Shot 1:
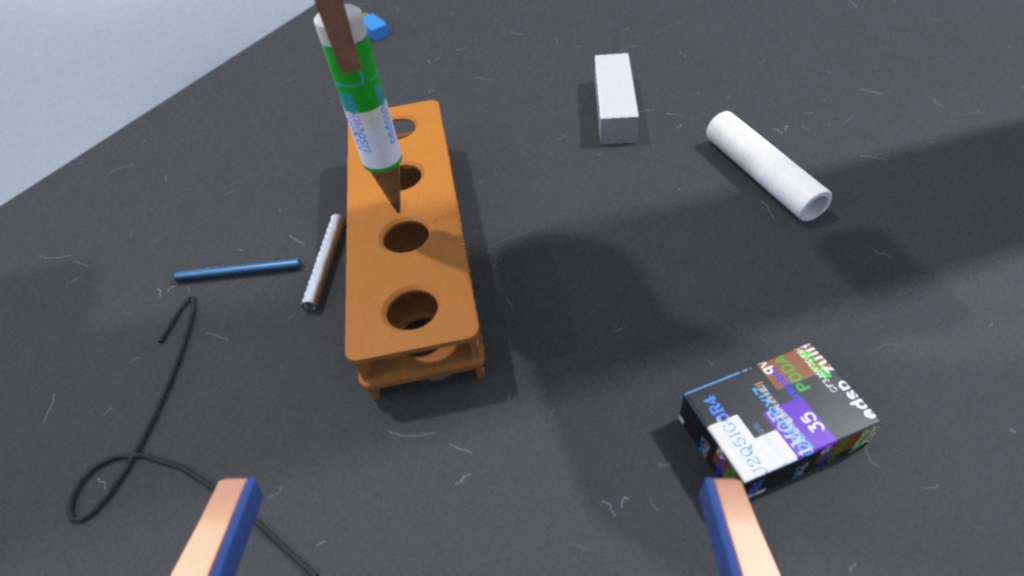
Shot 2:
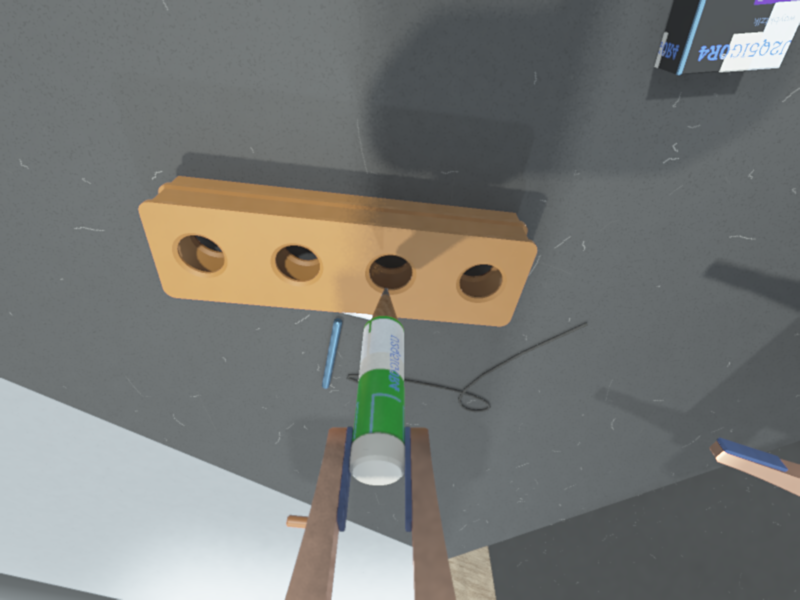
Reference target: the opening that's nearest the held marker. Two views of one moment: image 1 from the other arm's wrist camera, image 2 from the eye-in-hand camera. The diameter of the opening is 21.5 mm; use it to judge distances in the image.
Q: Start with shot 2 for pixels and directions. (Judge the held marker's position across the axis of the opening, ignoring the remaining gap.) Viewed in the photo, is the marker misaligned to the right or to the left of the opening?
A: Left

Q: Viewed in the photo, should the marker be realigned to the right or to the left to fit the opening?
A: Right

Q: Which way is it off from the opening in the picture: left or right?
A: Left
